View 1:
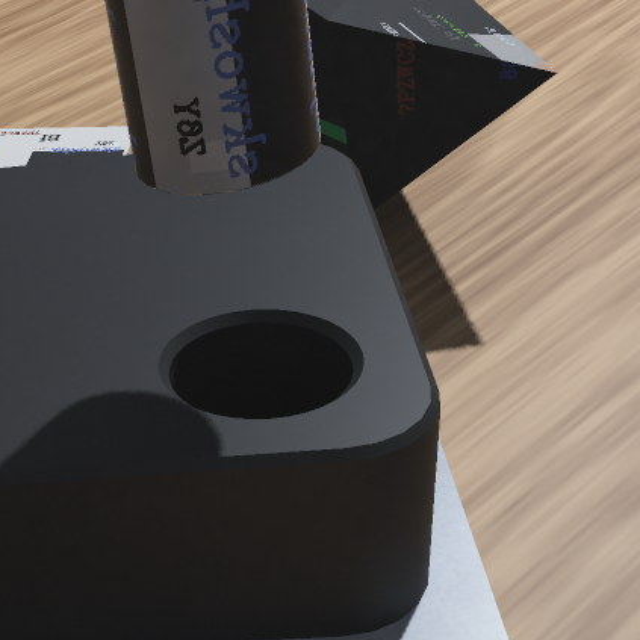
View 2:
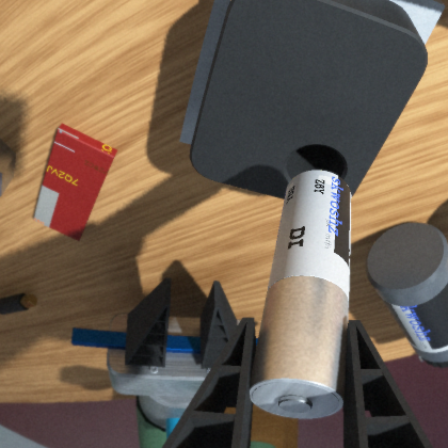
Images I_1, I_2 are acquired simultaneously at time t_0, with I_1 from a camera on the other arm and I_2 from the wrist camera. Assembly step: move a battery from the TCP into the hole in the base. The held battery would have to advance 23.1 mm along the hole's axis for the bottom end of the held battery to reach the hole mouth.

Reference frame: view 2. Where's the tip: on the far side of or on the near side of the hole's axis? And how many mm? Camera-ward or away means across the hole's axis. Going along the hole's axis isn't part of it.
Near side, 8.6 mm
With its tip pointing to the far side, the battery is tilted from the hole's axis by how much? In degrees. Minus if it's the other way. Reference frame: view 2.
4
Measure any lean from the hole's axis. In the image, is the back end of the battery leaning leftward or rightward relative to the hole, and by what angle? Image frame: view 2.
Leftward, 5°
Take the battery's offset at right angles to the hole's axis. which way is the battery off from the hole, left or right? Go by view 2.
right
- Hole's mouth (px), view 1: x=259, y=361
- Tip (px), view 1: x=226, y=155
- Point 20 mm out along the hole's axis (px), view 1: x=257, y=210
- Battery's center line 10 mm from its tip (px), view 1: x=214, y=72
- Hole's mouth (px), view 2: x=315, y=169
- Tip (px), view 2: x=318, y=195
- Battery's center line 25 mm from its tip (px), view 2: x=312, y=252
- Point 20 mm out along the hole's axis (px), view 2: x=316, y=207
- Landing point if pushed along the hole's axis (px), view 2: x=317, y=151
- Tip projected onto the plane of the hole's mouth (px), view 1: x=231, y=326
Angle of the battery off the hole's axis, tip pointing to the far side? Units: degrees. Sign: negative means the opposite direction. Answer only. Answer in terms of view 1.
-1
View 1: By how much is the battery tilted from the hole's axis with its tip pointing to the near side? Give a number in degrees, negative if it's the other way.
1
